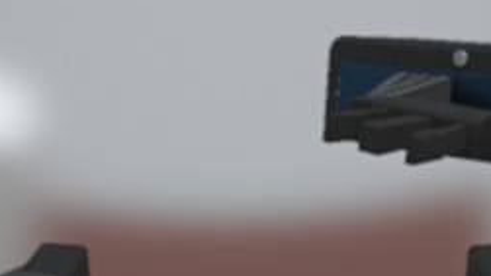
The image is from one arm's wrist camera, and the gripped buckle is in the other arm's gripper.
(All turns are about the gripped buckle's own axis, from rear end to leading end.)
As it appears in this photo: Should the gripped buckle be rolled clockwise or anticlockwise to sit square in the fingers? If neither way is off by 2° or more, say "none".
Anticlockwise
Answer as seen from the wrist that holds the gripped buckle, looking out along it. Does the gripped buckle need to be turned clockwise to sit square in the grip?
Yes
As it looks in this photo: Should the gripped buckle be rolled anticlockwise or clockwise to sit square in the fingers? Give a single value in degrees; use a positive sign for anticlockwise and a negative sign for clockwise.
5
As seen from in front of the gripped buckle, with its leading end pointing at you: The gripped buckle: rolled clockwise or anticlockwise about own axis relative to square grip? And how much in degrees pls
Clockwise, 5°
